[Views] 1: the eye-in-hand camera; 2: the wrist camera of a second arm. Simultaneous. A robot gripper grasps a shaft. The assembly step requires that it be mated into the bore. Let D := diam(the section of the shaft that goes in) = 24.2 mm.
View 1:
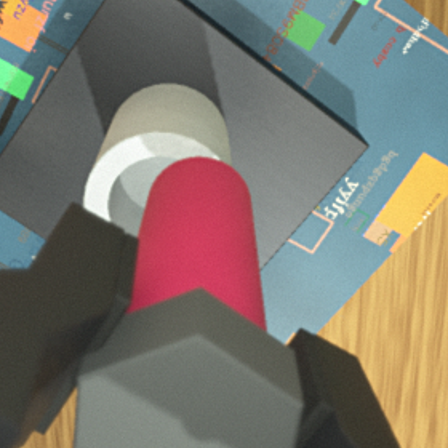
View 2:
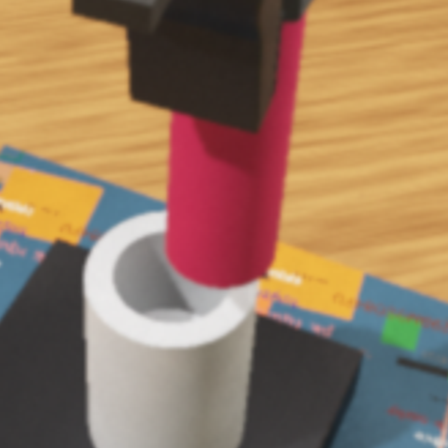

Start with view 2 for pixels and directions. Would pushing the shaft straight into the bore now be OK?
No. Move the shaft 10.4 mm left and 7.6 mm to the far side. Then slide it straight in.
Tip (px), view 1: (199, 206)
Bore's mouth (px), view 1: (160, 207)
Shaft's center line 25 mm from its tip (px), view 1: (196, 250)
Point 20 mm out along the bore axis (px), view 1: (156, 237)
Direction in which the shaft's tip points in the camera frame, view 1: [0.05, -0.36, 0.93]
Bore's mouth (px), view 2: (172, 275)
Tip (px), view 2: (220, 246)
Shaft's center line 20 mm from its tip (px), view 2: (226, 180)
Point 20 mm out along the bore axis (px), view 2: (174, 217)
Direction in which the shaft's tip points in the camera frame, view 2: [-0.03, 0.71, 0.70]
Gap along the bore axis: 20.2 mm
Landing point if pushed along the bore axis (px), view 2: (216, 304)
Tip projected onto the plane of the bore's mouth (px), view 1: (199, 177)
